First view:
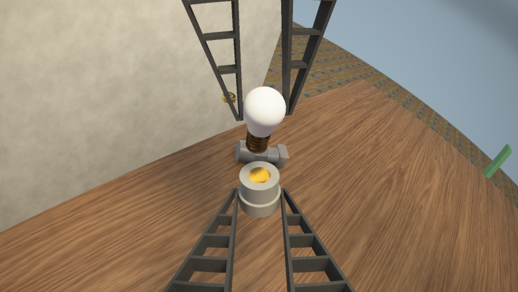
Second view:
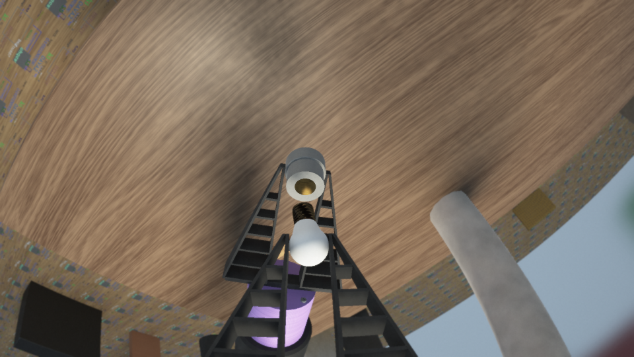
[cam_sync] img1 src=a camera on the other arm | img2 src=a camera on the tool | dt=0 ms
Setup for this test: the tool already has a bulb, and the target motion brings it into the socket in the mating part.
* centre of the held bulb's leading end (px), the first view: (256, 145)
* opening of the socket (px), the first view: (259, 174)
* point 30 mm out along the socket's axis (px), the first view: (259, 133)
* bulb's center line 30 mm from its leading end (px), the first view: (265, 99)
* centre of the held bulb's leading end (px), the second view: (302, 208)
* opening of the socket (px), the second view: (305, 186)
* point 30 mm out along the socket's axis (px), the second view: (305, 222)
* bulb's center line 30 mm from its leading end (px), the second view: (310, 254)
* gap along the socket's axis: 20.8 mm
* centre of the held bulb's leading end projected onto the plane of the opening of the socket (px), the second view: (302, 185)
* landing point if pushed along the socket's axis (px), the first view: (256, 173)
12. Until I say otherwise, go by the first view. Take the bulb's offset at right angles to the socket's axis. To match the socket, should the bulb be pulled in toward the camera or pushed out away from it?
Pulled in
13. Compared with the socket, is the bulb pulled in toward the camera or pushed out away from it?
Pushed out
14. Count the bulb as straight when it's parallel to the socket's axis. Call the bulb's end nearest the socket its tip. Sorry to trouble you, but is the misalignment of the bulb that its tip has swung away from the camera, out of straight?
Yes
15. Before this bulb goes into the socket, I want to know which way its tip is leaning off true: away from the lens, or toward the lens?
Away from the lens
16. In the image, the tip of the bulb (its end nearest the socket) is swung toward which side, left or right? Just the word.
left
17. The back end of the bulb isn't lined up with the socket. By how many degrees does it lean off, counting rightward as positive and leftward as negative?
+9°
